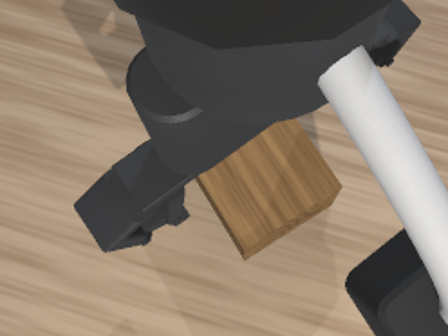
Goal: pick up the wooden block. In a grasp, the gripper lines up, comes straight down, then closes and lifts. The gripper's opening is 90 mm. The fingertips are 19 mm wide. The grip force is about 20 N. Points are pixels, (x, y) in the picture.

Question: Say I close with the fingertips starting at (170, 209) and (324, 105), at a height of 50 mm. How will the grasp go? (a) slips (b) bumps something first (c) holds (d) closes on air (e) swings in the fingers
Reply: d
